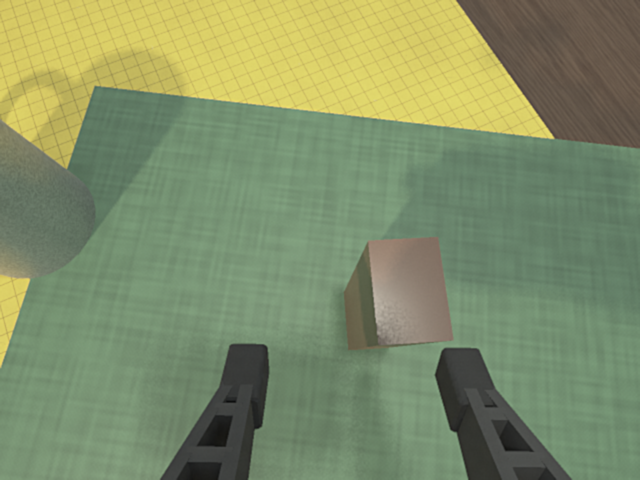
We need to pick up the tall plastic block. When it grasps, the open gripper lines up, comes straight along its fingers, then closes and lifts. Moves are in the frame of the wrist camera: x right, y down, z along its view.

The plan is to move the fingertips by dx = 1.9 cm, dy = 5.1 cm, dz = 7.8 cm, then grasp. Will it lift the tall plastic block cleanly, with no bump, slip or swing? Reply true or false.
false

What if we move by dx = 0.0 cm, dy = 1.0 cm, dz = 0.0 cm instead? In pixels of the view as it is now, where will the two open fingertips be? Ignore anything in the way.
(269, 397) and (437, 400)

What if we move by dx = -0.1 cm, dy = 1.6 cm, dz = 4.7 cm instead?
(282, 362) and (396, 365)
